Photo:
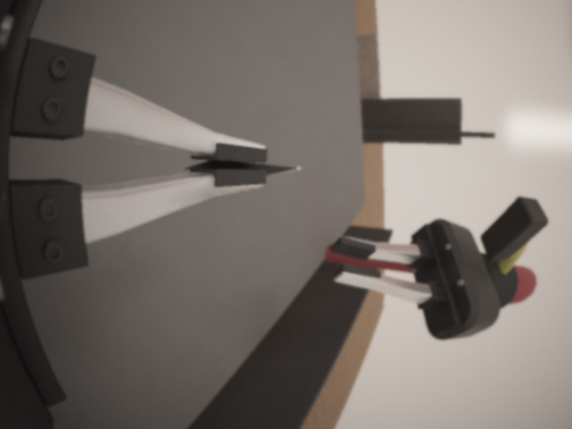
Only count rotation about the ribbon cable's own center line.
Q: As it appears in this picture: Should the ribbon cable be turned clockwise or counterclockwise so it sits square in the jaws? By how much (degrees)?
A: 12.7° clockwise
